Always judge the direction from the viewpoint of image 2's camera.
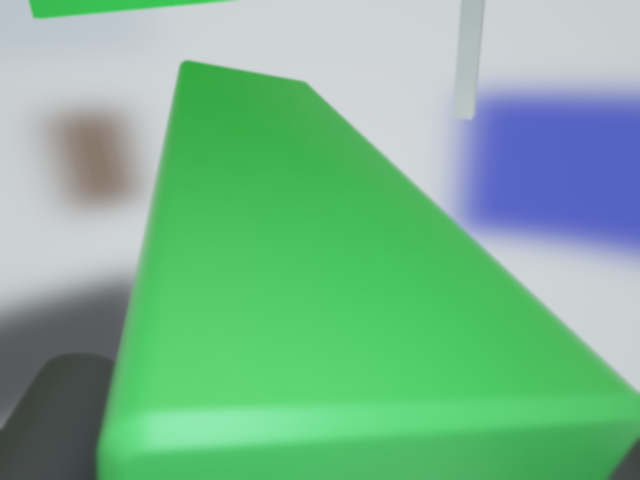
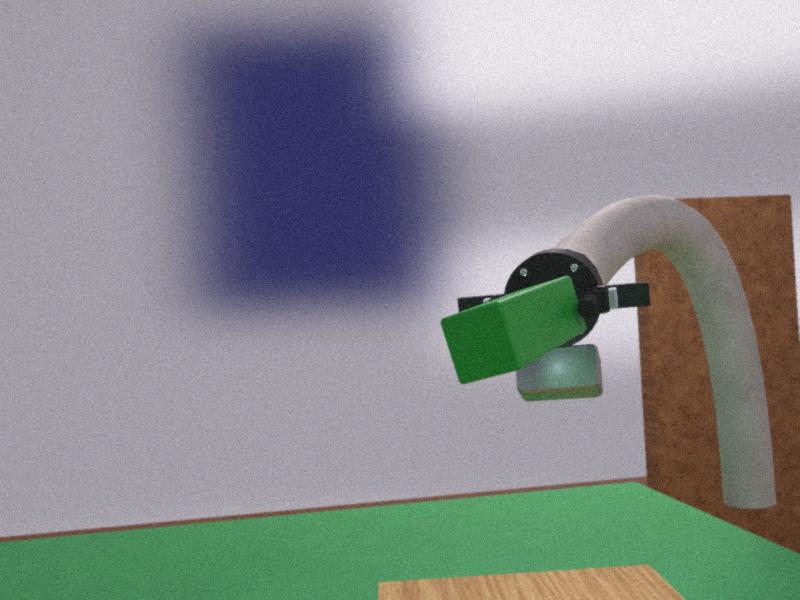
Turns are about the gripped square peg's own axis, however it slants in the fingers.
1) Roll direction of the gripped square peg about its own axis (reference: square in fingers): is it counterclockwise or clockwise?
Counterclockwise
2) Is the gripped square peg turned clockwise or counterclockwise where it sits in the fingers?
Counterclockwise
